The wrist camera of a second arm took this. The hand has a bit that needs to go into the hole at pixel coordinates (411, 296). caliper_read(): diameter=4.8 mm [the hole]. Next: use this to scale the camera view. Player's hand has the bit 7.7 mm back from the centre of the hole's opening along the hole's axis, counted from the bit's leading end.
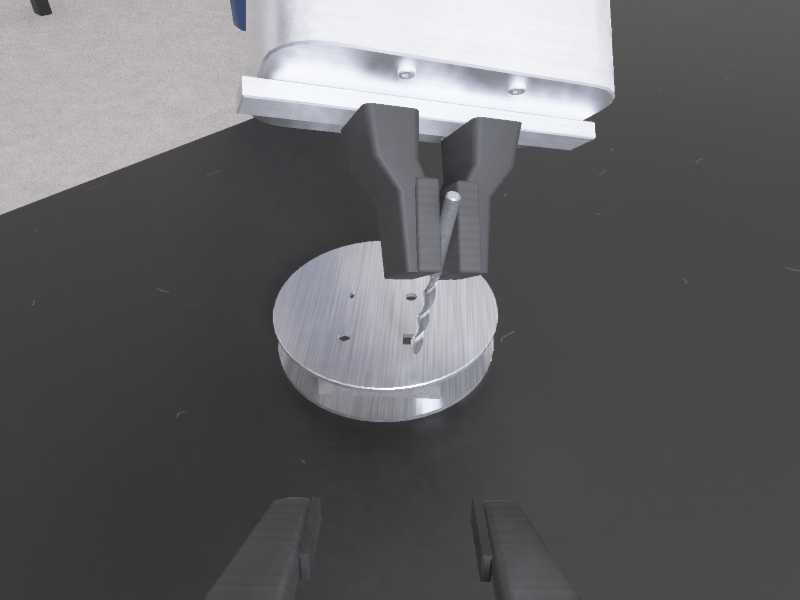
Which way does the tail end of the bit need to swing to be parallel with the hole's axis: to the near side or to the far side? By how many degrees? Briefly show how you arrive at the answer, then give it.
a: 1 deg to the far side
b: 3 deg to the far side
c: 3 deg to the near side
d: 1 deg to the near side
If it were straight, the bit would be seen about 45° from end-on
It's seen about 42° from end-on
Its tail end leans 45 - 42 = 3° to the near side, so its leading end points to the far side
Answer: b
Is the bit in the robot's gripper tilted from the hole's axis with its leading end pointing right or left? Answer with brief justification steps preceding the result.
Leading end at [414, 349]
50 mm back along its center line: [442, 237]
If it were straight, that would be at [417, 229]
The difference has a component of 24.9 px right
At about 3.41 px/mm, that's 24.9 / 3.41 = 7.3 mm
Its tail end leans asin(7.3 / 50) = 8° that way, so its leading end points left
Answer: left
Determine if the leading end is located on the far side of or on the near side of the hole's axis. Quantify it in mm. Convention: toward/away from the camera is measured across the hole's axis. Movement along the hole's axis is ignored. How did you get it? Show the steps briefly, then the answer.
Leading end at [414, 349], hole at [411, 296]
Gap along the axis ≈ 7.7 mm
Pushed straight in, it lands at [414, 364]
Its miss has a component of 67.6 px to the near side
Scale that way ≈ 1.79 px/mm
Offset = 67.6 / 1.79 = 37.8 mm
Answer: near side, 37.8 mm
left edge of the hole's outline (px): [405, 296]
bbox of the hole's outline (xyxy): [405, 292, 416, 300]
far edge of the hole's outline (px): [411, 292]
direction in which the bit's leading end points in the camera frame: [-0.14, 0.71, 0.68]
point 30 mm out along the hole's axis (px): [412, 235]
